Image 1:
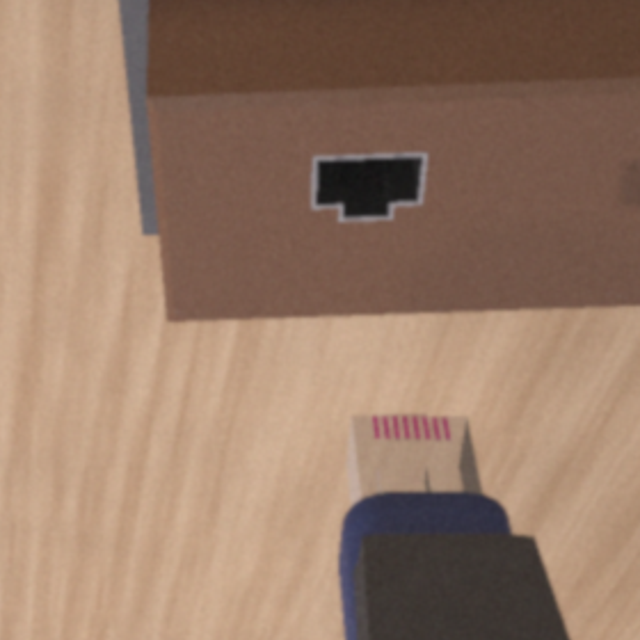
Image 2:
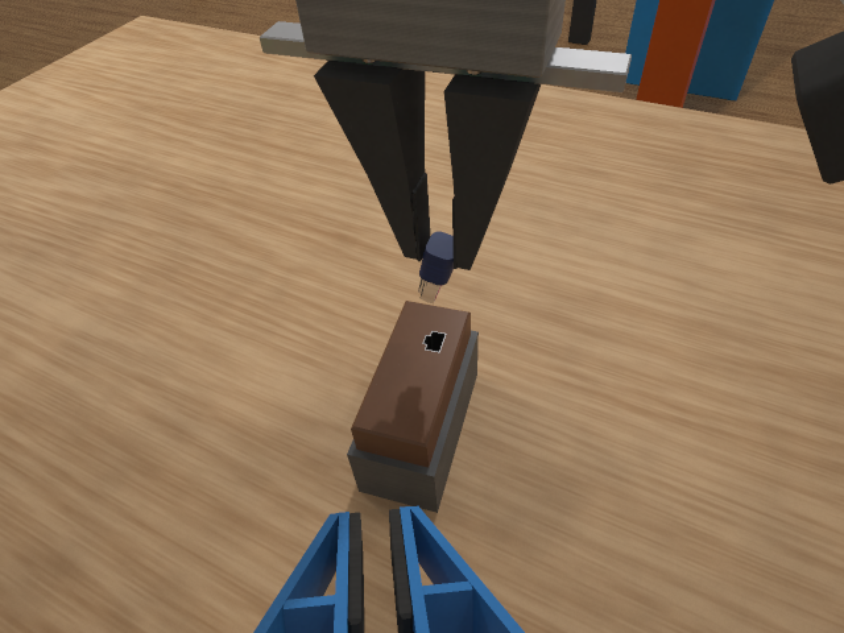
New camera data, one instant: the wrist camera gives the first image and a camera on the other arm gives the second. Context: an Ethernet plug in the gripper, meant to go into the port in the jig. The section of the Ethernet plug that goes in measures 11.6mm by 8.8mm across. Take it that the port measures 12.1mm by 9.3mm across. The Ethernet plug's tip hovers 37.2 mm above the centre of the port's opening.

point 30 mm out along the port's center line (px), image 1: [389, 380]
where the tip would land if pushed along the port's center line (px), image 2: [433, 343]

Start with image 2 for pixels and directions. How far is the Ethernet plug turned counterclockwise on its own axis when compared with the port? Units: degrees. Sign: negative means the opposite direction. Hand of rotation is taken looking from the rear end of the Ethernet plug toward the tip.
-3

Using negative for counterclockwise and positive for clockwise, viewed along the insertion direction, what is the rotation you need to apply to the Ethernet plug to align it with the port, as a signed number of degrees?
-3°
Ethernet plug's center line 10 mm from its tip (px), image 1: [415, 504]

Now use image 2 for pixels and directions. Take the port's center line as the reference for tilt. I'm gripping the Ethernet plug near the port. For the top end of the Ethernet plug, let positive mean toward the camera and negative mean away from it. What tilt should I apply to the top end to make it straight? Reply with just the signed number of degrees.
-4

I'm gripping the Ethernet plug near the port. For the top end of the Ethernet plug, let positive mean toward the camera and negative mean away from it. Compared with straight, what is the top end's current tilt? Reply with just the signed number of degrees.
4

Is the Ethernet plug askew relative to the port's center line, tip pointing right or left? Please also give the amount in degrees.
left, 12°
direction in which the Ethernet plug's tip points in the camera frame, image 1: [0.01, -0.67, 0.74]

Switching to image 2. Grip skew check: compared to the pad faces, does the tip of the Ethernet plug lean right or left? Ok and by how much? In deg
left, 13°
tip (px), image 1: [405, 438]

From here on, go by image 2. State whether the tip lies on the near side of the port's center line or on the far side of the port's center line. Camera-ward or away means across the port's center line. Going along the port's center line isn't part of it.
near side

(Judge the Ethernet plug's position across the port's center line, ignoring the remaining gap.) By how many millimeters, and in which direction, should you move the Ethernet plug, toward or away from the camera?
1 mm away from the camera
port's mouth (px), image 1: [368, 181]
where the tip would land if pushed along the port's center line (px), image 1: [377, 185]
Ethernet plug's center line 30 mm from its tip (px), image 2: [442, 248]
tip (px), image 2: [430, 293]
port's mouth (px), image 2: [435, 341]
